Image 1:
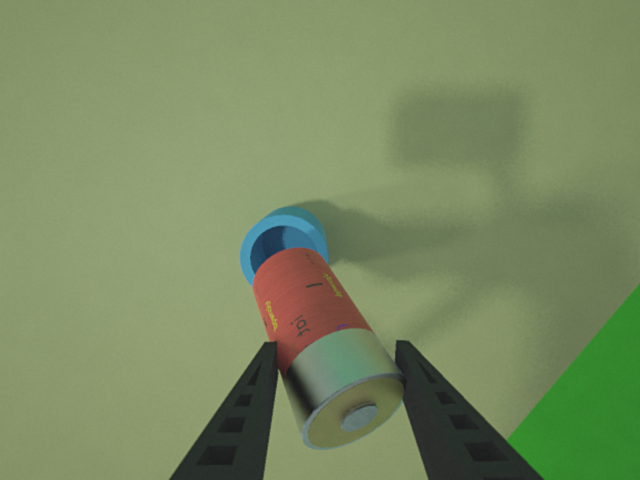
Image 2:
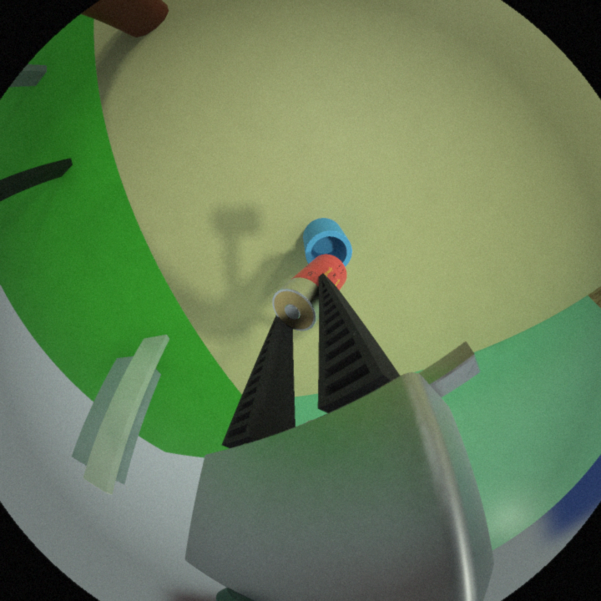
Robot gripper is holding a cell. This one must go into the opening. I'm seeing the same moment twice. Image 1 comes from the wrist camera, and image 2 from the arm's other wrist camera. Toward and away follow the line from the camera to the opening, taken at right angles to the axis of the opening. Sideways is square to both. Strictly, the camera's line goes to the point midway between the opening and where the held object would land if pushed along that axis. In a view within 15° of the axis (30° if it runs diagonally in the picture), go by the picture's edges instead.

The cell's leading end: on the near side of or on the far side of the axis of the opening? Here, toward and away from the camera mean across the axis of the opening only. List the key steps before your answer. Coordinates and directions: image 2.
Image 2: tip at (328, 272), opening at (329, 253)
Image 1: tip at (291, 279), opening at (284, 259)
Let g be the gap along the axis, d the offset away from image 2's camera, and s the offset to the right in image 2
s ≈ -5.7 mm
In image 2 it looks 14.9 mm out along the axis: 0.43 g + 0.9 d + 0.03 s = 14.9
In image 1 it looks 7.2 mm out along the axis: 0.27 g - 0.96 d - 0.07 s = 7.2
Solving: g = 31.4 mm, d = 1.7 mm
So: Far side
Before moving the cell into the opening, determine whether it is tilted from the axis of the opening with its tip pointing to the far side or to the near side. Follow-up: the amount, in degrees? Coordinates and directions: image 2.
Far side, 11°
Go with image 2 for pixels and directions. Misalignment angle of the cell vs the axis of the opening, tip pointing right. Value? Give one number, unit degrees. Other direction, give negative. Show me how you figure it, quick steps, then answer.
Tip at (328, 272)
50 mm back along its center line: (300, 302)
If it were straight, that would be at (339, 307)
The difference has a component of 35.1 px left
At about 1.47 px/mm, that's 35.1 / 1.47 = 23.9 mm
Its back end leans asin(23.9 / 50) = 29° that way, so its tip points right
So: +29
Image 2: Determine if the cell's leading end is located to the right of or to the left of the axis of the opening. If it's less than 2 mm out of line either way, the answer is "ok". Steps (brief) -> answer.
Tip at (328, 272), opening at (329, 253)
Gap along the axis ≈ 31.8 mm
Pushed straight in, it lands at (324, 256)
Its miss has a component of 5.8 px left
Scale that way ≈ 1.02 px/mm
Offset = 5.8 / 1.02 = 5.7 mm
So: Left
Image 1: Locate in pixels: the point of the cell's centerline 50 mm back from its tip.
(341, 380)
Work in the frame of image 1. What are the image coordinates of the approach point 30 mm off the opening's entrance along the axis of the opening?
(277, 276)
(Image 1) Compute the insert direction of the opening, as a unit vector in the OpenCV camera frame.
[-0.02, -0.19, 0.98]
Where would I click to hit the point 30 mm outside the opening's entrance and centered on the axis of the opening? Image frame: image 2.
(334, 267)
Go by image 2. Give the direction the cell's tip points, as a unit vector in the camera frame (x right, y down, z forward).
[0.48, -0.51, 0.71]
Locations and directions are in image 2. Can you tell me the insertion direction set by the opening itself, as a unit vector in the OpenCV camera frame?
[-0.03, -0.58, 0.81]
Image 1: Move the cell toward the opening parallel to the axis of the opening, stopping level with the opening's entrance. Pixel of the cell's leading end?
(295, 260)
